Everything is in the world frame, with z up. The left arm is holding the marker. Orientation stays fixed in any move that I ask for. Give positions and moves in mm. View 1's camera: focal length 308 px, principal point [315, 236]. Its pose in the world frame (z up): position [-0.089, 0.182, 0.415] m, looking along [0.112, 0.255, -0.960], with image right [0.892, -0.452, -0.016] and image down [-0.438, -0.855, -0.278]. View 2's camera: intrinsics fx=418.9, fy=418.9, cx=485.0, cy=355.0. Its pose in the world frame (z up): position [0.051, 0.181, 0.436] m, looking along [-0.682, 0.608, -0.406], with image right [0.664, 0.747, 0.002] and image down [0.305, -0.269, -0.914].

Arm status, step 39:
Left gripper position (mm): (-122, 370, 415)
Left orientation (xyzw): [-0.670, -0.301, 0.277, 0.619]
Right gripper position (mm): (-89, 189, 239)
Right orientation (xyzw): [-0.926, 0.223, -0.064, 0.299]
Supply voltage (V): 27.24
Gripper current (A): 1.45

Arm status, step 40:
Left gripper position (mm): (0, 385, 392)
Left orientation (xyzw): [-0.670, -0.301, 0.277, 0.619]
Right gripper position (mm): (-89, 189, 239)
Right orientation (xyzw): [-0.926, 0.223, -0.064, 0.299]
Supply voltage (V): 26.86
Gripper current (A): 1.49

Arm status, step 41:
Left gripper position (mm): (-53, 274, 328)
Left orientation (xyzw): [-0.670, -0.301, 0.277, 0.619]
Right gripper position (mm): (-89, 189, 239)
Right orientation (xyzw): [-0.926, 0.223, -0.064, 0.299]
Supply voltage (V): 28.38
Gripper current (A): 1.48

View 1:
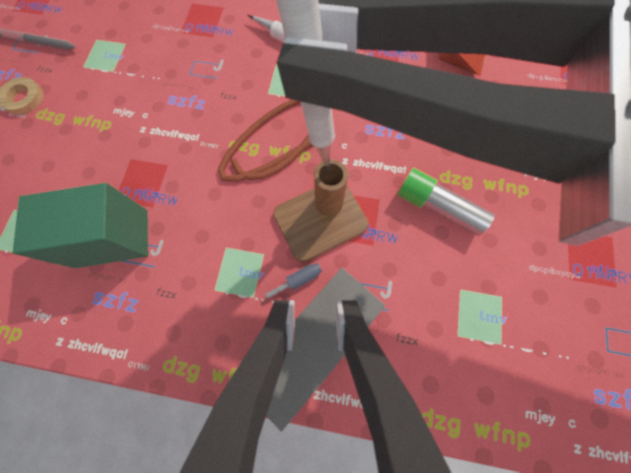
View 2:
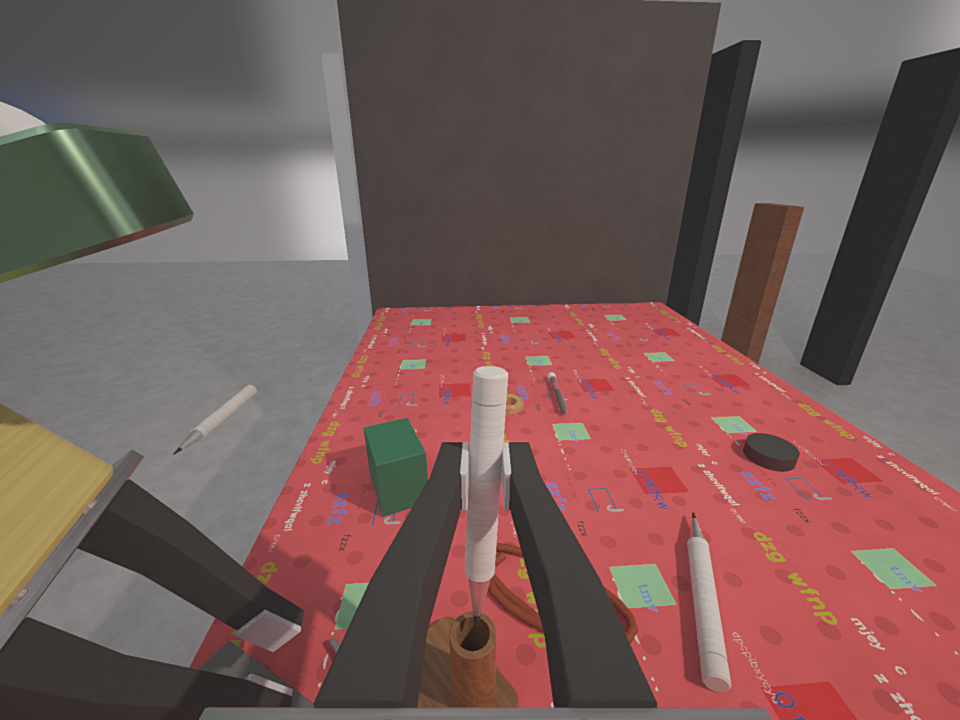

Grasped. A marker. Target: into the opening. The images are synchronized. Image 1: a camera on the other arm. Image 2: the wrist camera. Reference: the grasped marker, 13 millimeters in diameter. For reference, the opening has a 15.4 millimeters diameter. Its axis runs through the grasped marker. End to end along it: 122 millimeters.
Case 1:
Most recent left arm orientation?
[-0.670, -0.301, 0.277, 0.619]
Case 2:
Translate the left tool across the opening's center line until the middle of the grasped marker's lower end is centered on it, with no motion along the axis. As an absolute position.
(-52, 271, 328)
